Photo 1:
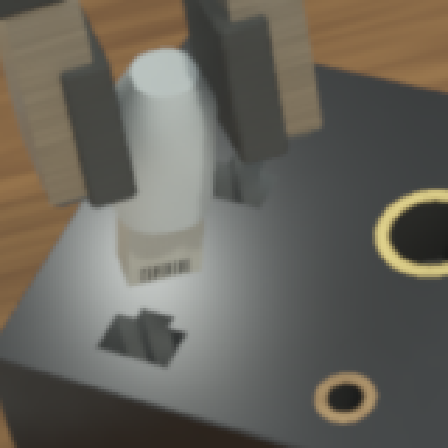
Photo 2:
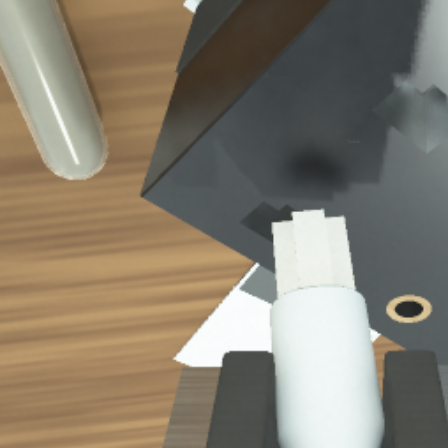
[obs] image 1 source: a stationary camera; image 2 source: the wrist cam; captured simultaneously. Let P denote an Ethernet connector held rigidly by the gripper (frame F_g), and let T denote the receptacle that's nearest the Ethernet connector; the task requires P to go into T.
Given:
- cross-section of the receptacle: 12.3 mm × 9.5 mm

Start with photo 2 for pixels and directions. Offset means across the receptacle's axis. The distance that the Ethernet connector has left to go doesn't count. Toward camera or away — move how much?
8.0 mm away from the camera.
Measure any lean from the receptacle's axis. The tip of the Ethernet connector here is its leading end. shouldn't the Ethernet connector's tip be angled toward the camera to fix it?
no
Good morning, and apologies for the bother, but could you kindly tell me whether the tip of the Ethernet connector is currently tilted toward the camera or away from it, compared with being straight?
Toward
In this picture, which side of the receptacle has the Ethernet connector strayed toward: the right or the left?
It has strayed toward the right.
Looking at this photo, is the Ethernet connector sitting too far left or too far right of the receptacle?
It's sitting too far right.
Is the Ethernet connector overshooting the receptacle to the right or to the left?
right
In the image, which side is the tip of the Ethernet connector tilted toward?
Left
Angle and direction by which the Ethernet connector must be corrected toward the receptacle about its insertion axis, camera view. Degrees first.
42° clockwise
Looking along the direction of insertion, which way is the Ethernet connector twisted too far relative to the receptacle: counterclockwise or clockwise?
counterclockwise
